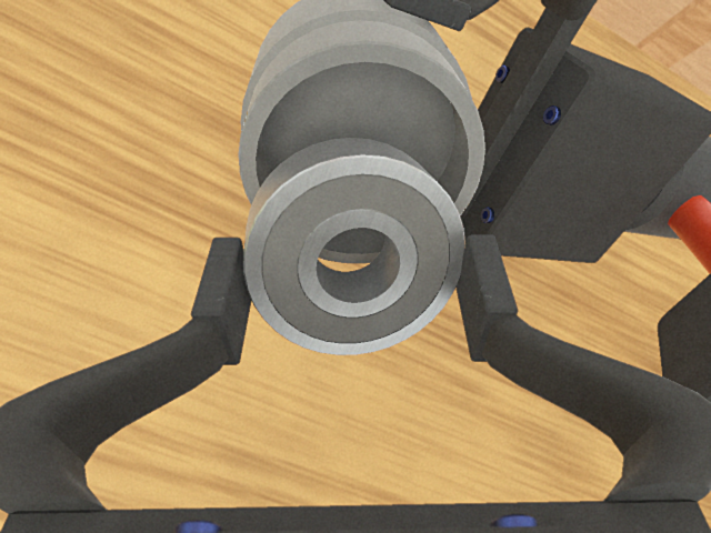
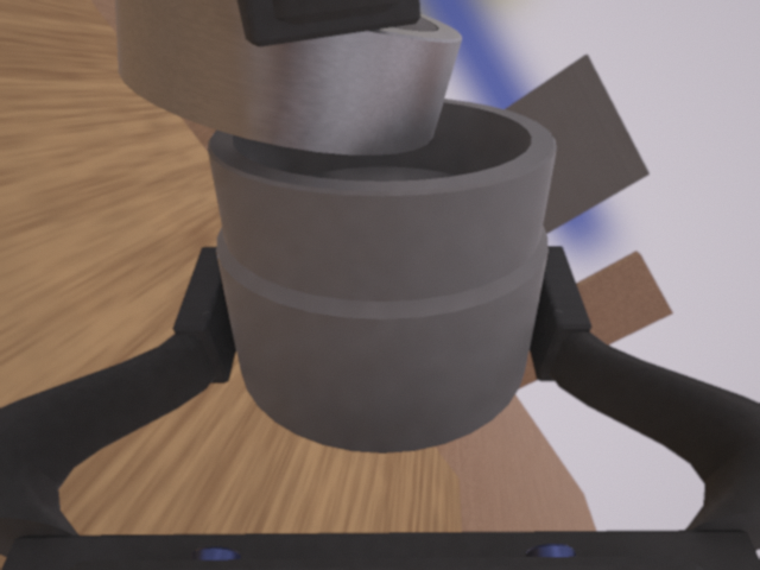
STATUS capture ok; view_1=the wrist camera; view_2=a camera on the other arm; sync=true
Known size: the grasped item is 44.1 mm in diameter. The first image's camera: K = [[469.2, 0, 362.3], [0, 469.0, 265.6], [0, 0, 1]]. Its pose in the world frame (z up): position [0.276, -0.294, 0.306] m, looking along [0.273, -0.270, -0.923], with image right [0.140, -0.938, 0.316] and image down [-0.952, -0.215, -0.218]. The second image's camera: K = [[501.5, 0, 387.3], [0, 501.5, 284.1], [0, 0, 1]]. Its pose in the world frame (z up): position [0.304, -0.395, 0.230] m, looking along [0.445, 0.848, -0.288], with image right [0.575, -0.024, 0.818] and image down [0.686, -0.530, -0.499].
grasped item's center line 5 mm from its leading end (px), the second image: [293, 57]
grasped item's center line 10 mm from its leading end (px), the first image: [355, 258]
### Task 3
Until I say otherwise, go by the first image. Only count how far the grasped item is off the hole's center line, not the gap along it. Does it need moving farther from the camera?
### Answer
No.
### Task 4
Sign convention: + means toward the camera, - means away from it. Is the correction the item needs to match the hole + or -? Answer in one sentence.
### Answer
The correction is +.
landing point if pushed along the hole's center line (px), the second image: [292, 132]
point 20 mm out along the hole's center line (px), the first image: [371, 227]
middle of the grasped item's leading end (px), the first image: [348, 238]
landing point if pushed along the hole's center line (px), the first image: [347, 223]
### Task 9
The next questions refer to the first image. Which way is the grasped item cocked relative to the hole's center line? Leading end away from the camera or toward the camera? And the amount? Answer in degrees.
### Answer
away, 12°
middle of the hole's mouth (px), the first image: [363, 172]
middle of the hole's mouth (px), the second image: [382, 129]
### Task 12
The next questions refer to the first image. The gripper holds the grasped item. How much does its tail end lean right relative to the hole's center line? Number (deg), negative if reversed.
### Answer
7
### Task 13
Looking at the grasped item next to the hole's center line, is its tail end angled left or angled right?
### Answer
right
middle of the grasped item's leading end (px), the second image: [289, 93]
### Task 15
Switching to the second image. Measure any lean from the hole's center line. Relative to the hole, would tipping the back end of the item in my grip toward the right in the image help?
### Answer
No
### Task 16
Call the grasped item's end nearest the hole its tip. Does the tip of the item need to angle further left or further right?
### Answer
Further right
